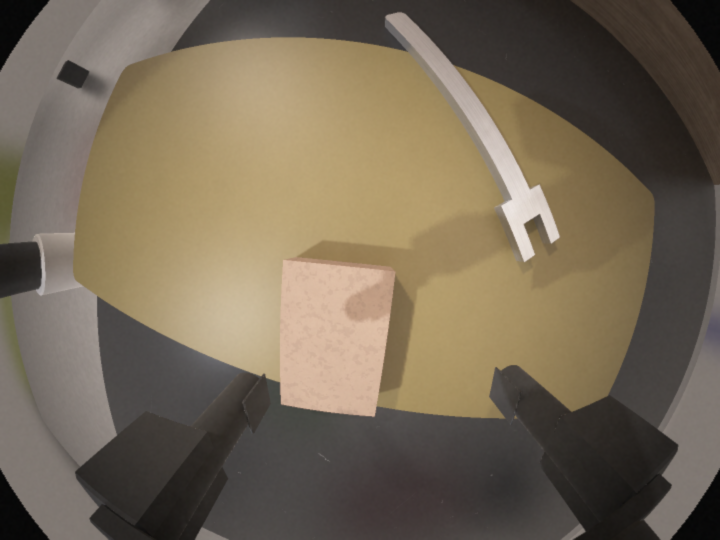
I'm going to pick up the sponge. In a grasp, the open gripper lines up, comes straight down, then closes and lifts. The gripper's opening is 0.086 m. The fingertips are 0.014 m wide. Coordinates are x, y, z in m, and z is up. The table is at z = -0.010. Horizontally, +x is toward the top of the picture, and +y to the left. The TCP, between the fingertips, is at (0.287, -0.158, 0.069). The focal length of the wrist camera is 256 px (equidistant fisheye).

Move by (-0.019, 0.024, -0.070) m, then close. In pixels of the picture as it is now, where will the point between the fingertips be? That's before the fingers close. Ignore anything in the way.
(337, 358)

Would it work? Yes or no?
Yes

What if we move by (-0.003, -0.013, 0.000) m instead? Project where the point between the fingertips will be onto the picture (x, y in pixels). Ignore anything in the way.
(418, 397)

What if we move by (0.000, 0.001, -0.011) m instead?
(379, 378)

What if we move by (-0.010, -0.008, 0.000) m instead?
(401, 414)

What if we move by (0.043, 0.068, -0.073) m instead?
(266, 260)
